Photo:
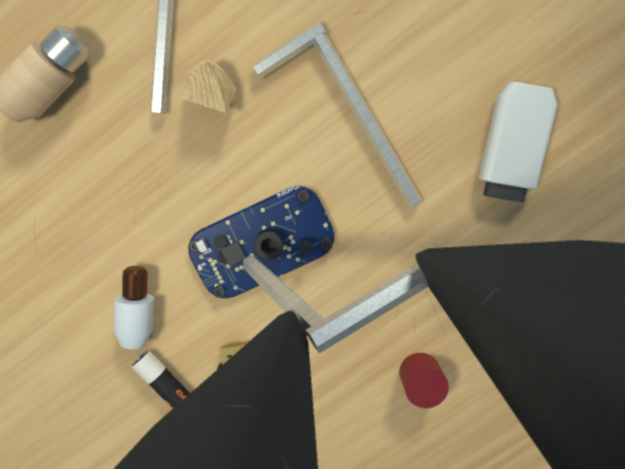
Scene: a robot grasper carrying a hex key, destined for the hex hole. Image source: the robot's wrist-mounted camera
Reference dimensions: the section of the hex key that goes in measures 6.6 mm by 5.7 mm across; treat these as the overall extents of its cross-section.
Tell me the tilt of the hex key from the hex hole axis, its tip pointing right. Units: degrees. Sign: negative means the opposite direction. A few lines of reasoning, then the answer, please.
Tip at (250, 263)
50 mm back along its center line: (285, 297)
If it were straight, that would be at (230, 304)
The difference has a component of 54.0 px right
At about 3.29 px/mm, that's 54.0 / 3.29 = 16.4 mm
Its tail end leans asin(16.4 / 50) = 19° that way, so its tip points left
So: -19

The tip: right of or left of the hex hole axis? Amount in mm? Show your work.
Tip at (250, 263), hex hole at (268, 246)
Gap along the axis ≈ 17.3 mm
Pushed straight in, it lands at (254, 253)
Its miss has a component of 13.7 px left
Scale that way ≈ 2.33 px/mm
Offset = 13.7 / 2.33 = 5.9 mm
So: left, 5.9 mm

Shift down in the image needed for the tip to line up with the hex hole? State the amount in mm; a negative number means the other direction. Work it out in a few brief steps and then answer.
Tip at (250, 263), hex hole at (268, 246)
Gap along the axis ≈ 17.3 mm
Pushed straight in, it lands at (254, 253)
Its miss has a component of 7.2 px down in the image
Scale that way ≈ 2.27 px/mm
Offset = 7.2 / 2.27 = 3.2 mm
So: -3.2

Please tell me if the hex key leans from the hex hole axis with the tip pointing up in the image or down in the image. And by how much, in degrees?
down, 2 degrees

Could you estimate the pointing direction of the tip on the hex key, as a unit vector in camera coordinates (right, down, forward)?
[-0.33, -0.16, 0.93]

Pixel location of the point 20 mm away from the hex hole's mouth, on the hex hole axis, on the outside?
(264, 257)
